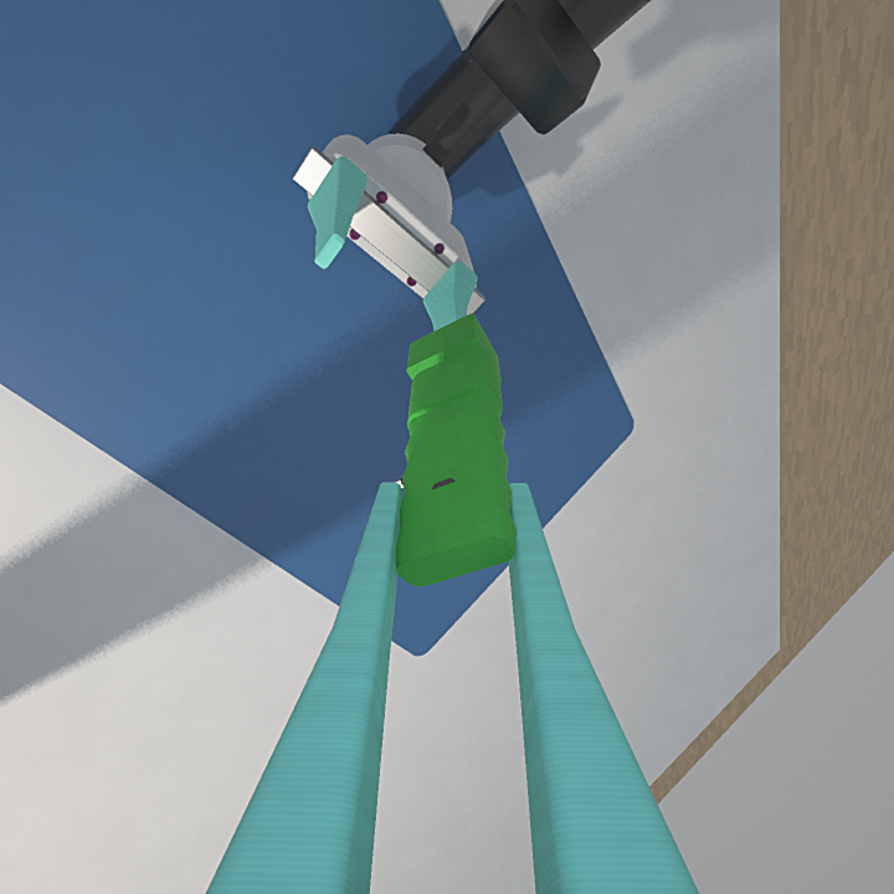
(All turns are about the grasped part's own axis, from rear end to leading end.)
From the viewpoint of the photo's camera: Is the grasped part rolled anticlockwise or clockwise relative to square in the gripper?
anticlockwise
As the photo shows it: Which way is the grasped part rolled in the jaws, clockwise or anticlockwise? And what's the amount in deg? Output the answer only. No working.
anticlockwise, 29°
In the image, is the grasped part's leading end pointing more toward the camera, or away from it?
away
